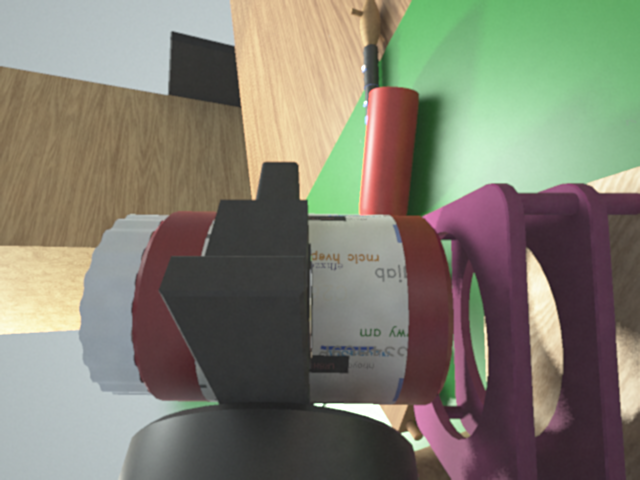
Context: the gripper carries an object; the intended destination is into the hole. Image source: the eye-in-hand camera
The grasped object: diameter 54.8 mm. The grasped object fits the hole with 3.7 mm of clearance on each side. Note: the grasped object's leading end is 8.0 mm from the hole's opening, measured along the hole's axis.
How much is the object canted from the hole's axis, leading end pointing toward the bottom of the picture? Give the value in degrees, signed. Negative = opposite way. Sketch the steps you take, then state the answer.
Leading end at [422, 306]
50 mm back along its center line: [257, 303]
If it were straight, that would be at [257, 306]
The difference has a component of 3.1 px toward the top of the picture
At about 3.35 px/mm, that's 3.1 / 3.35 = 0.9 mm
Its rear end leans asin(0.9 / 50) = 1° that way, so its leading end points toward the bottom of the picture
So: +1
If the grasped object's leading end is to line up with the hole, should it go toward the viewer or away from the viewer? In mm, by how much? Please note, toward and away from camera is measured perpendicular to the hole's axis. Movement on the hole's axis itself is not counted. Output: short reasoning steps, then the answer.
Leading end at [422, 306], hole at [442, 328]
Gap along the axis ≈ 8.0 mm
Pushed straight in, it lands at [448, 306]
Its miss has a component of 7.5 px toward the viewer
Scale that way ≈ 1.09 px/mm
Offset = 7.5 / 1.09 = 6.9 mm
So: away, 6.9 mm
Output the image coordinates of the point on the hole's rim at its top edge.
[436, 234]
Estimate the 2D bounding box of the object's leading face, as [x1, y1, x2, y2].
[402, 223, 453, 397]
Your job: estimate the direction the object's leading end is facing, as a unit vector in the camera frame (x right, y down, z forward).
[1.00, 0.02, 0.01]
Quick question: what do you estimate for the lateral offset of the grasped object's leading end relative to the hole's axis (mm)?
9.7 mm
